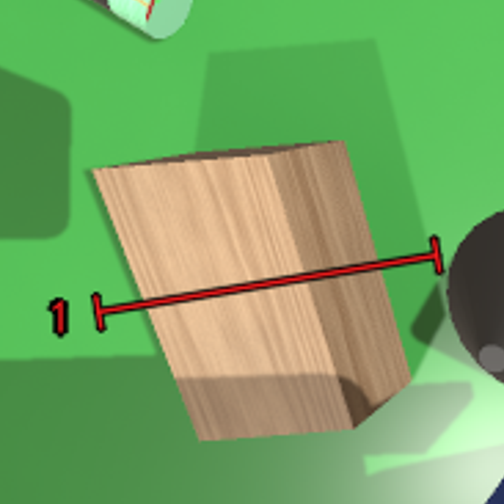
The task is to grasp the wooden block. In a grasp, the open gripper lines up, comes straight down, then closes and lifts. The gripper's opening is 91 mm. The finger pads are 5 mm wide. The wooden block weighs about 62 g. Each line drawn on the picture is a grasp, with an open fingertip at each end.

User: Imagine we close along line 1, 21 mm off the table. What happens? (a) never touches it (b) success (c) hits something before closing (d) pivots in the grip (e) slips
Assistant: b
